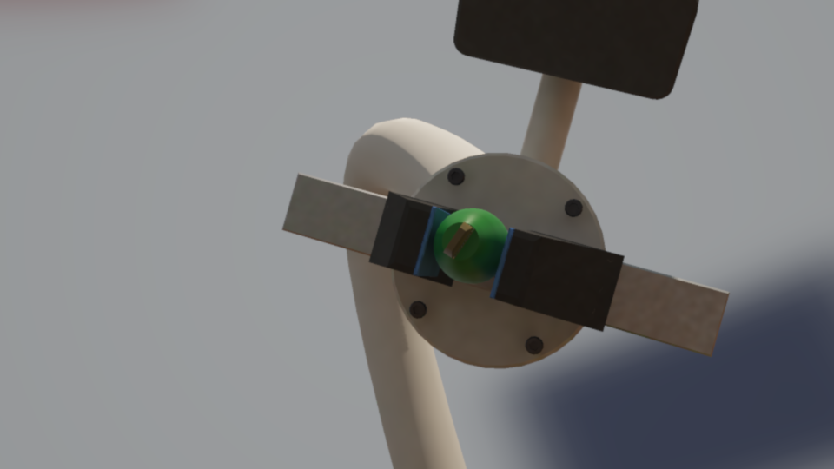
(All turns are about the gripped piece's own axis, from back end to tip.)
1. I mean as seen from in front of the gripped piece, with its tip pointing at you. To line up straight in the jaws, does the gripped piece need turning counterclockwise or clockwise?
counterclockwise

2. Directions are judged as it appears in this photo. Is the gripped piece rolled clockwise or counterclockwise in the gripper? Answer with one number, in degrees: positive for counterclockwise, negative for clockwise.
-18
